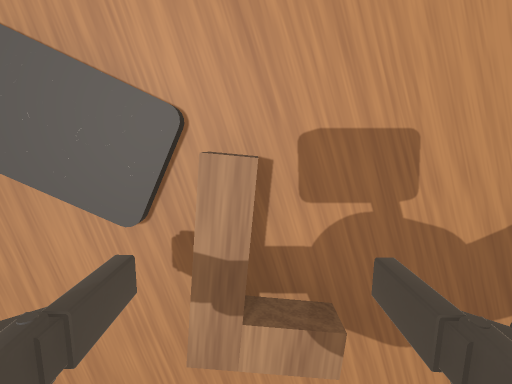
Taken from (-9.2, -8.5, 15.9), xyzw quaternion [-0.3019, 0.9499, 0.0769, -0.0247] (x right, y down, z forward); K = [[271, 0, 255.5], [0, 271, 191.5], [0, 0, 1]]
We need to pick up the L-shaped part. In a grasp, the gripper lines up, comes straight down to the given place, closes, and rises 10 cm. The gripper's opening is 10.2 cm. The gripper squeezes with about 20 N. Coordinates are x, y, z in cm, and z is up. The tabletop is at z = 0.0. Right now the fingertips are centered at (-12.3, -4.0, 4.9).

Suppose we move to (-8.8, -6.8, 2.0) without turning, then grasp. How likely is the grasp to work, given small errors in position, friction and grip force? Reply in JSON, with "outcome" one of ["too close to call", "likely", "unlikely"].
{"outcome": "likely"}

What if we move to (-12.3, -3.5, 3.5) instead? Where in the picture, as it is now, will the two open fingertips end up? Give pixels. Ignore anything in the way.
(143, 269) and (354, 271)
